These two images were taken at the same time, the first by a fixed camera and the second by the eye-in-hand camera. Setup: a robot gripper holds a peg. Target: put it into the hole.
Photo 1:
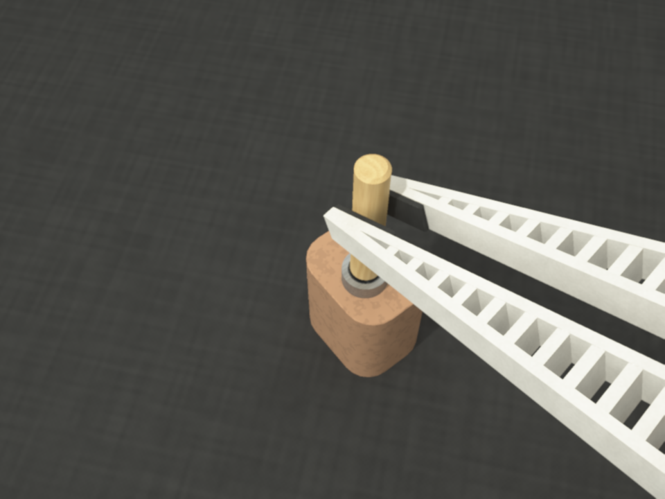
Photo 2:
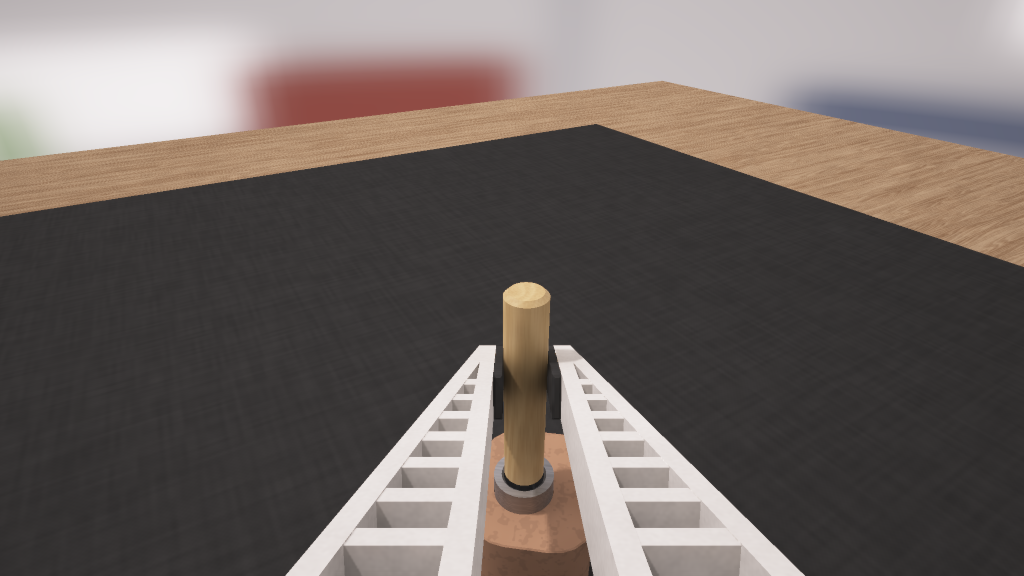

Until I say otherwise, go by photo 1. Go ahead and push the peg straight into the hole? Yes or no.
Yes. It's lined up and straight, so push it straight in.
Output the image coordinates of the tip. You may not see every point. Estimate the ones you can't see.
(365, 268)
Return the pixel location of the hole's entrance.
(365, 268)
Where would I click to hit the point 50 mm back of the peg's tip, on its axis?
(372, 180)
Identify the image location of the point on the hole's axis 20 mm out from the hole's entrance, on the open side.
(367, 237)
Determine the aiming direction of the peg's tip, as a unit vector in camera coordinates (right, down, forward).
[0.00, 0.52, 0.85]
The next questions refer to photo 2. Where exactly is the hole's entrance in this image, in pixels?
(523, 473)
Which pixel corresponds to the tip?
(523, 472)
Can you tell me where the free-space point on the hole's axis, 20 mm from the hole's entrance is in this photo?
(524, 417)
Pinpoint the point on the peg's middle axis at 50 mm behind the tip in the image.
(526, 316)
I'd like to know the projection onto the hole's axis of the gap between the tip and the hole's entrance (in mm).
0.2 mm
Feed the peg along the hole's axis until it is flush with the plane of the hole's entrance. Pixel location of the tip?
(523, 473)
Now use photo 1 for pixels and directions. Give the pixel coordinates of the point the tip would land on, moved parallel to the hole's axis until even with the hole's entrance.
(365, 268)
